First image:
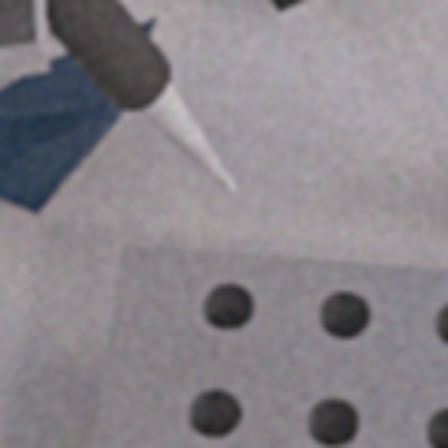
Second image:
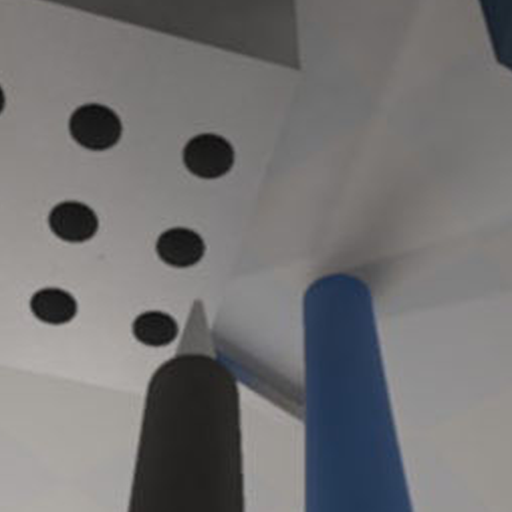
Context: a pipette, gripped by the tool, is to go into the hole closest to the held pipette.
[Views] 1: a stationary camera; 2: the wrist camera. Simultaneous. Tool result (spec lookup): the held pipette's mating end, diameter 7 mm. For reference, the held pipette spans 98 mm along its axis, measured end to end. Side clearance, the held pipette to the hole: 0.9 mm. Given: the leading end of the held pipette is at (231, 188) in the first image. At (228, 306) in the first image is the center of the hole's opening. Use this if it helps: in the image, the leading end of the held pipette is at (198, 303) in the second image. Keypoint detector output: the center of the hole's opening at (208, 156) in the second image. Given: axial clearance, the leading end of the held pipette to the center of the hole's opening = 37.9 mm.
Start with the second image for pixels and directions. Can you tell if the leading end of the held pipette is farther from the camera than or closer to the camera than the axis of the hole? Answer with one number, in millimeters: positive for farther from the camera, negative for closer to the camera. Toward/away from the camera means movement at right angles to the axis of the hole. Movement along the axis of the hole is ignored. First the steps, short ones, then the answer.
The second image: tip at (198, 303), hole at (208, 156)
The first image: tip at (231, 188), hole at (228, 306)
Let g be the gap along the axis, d the offset away from the second image's camera, and s the offset to the right in the second image
s ≈ -0.6 mm
In the second image it looks 20.6 mm out along the axis: 0.51 g + 0.86 d = 20.6
In the first image it looks 1.7 mm across the axis (right is positive): 1.0 d - 0.05 s = 1.7
Solving: g = 37.6 mm, d = 1.7 mm
Answer: 1.7

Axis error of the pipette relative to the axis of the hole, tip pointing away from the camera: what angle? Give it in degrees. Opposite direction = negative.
20

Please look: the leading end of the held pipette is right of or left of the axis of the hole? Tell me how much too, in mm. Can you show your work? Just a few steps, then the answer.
Tip at (198, 303), hole at (208, 156)
Gap along the axis ≈ 37.9 mm
Pushed straight in, it lands at (204, 164)
Its miss has a component of 3.8 px left
Scale that way ≈ 6.05 px/mm
Offset = 3.8 / 6.05 = 0.6 mm
Answer: left, 0.6 mm

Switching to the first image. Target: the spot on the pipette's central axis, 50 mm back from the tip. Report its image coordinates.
(100, 34)

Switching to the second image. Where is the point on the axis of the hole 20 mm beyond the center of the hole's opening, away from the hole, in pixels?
(205, 224)

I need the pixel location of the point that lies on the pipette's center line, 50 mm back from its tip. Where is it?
(190, 447)

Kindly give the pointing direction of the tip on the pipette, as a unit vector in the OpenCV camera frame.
[-0.03, -0.35, 0.93]

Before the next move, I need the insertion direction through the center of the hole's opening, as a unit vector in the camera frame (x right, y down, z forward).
[-0.01, -0.66, 0.75]

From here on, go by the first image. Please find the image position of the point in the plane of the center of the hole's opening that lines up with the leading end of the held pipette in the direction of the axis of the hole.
(239, 308)

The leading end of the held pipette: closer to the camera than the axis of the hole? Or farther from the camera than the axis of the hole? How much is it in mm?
closer, 0.6 mm

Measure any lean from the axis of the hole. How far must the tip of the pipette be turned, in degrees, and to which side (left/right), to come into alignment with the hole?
20 degrees, left

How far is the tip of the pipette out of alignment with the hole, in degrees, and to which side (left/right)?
20 degrees, right
